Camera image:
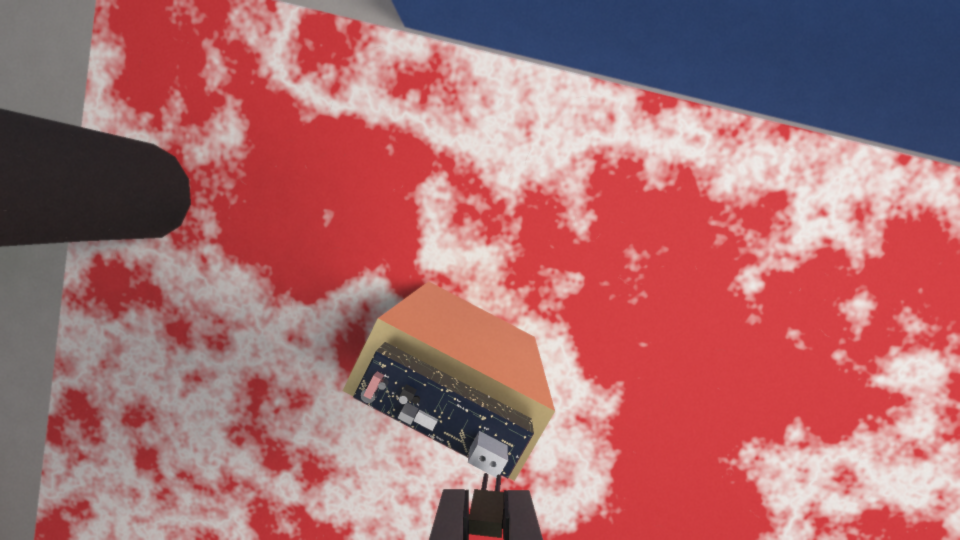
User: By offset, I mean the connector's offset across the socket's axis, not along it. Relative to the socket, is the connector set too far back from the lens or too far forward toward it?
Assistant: Too far forward toward the lens, 2.2 mm.
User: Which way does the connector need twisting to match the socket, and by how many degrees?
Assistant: Clockwise, 27°
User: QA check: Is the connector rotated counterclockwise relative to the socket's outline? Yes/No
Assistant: Yes
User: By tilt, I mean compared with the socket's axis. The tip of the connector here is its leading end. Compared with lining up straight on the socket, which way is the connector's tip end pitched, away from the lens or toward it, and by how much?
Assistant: Toward the lens, 7°
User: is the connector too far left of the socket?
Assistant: no
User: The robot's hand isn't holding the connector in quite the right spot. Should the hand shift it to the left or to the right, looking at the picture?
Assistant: It should shift it to the left.
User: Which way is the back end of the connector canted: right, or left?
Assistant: It's canted left.
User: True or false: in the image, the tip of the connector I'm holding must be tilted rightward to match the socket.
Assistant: False
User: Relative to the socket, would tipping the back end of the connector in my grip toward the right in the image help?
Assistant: Yes
